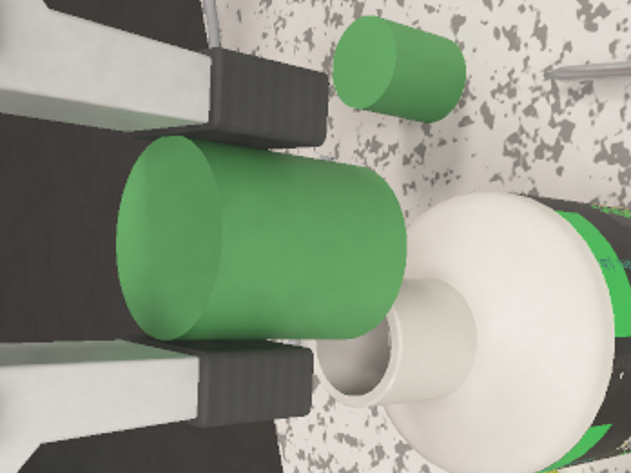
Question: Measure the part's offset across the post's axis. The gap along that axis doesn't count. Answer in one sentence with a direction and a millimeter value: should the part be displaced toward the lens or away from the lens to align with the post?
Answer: It should be displaced 6.8 mm away from the lens.

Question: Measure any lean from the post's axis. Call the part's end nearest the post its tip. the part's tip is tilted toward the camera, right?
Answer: yes

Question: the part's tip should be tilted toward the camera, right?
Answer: no

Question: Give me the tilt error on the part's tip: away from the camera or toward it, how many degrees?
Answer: Toward the camera, 2°

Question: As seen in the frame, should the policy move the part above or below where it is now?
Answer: Below

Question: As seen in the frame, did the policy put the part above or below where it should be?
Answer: Above
